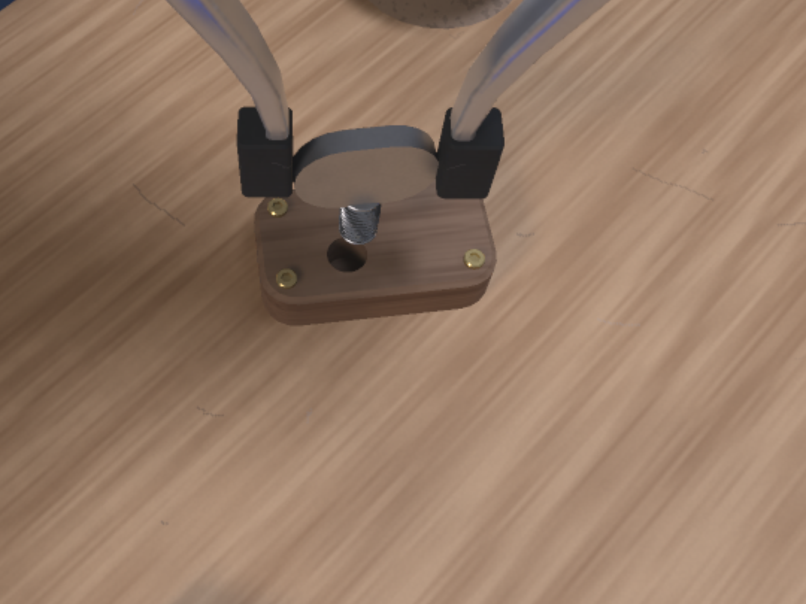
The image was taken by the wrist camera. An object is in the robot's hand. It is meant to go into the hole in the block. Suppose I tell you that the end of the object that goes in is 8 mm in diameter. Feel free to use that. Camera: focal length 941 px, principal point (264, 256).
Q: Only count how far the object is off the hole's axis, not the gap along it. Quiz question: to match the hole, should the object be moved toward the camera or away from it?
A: Away from it
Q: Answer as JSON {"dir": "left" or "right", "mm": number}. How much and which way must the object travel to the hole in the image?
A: {"dir": "left", "mm": 2}
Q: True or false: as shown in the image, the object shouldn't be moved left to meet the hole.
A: False
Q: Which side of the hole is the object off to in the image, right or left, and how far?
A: Right, 2 mm
